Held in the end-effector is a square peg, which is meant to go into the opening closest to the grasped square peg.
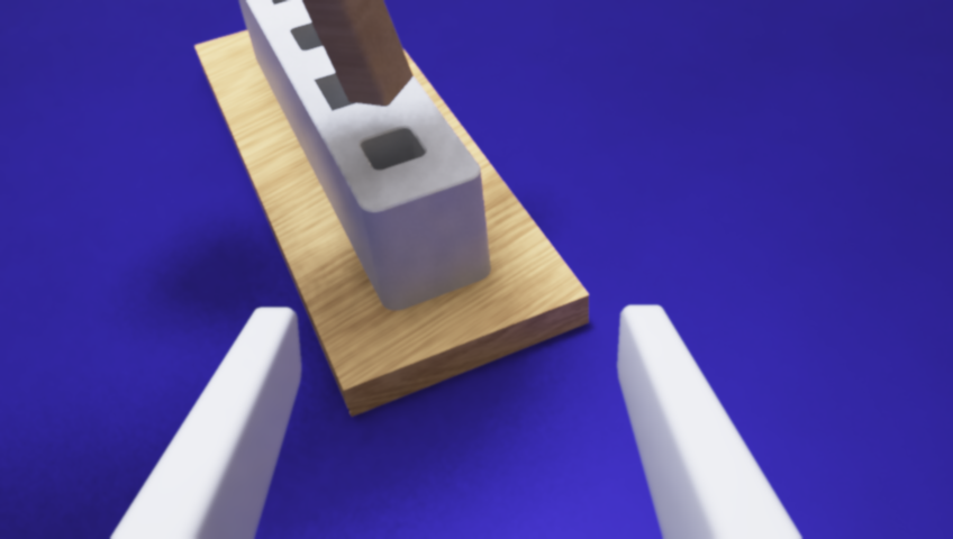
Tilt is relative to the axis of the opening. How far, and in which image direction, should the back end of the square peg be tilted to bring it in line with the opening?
11° to the right
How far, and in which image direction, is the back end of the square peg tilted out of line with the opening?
11° to the left
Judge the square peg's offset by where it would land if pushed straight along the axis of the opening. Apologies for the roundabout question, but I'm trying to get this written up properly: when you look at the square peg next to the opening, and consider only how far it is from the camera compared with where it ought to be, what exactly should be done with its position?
Move it closer to the camera
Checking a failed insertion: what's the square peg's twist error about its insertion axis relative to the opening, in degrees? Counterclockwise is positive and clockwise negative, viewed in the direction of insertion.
36°
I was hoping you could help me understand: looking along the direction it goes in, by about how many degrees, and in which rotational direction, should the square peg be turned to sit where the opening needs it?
36° clockwise
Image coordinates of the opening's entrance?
(392, 147)
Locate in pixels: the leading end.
(381, 90)
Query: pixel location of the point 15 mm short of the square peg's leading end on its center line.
(362, 44)
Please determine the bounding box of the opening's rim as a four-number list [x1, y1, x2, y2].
[357, 124, 427, 171]
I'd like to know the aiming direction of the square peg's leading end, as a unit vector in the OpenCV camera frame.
[0.28, 0.68, 0.68]
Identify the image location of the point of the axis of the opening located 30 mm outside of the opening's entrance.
(375, 55)
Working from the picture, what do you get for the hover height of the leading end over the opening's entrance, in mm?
15.8
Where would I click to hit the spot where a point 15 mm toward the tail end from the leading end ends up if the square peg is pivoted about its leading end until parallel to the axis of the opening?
(373, 42)
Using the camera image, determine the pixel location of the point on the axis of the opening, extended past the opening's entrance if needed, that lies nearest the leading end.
(383, 101)
